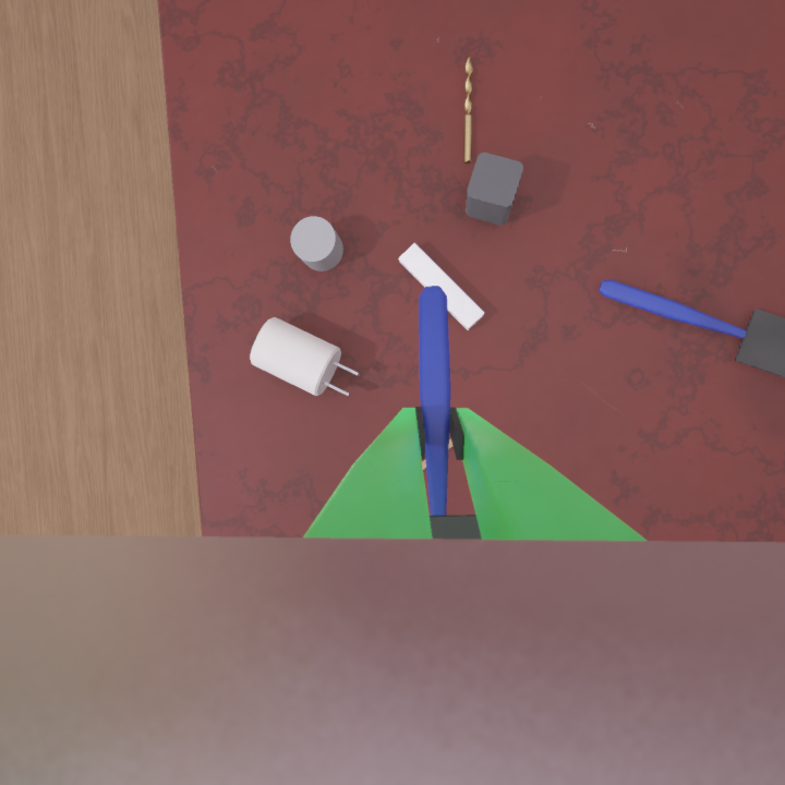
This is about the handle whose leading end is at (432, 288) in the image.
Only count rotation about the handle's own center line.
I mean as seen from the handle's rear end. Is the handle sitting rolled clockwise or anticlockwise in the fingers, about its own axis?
anticlockwise
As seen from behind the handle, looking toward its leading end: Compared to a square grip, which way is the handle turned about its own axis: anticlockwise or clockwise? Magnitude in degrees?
anticlockwise, 7°
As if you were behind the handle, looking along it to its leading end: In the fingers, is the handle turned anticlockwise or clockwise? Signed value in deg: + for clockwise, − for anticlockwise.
-7
